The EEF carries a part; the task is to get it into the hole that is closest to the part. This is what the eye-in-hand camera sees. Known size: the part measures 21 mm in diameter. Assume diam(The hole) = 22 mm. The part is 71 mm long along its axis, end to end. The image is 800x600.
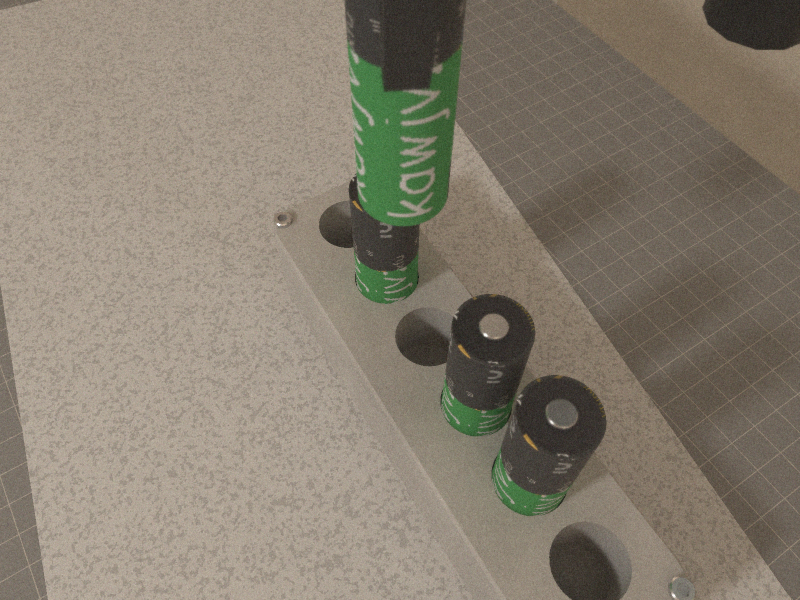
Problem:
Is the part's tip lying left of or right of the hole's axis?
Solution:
Left

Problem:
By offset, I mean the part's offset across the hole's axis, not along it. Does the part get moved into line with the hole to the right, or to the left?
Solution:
right

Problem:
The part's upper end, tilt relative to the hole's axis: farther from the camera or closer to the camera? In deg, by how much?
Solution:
0°

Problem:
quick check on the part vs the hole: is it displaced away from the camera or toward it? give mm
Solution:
toward the camera, 3.4 mm
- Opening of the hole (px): (428, 336)
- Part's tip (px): (403, 191)
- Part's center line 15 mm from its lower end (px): (403, 145)
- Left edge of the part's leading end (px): (358, 190)
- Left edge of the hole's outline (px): (395, 334)
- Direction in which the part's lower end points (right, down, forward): [0.00, 0.55, 0.84]
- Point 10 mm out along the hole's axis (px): (430, 320)
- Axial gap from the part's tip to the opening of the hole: 73.0 mm
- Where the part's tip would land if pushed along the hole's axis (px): (401, 344)
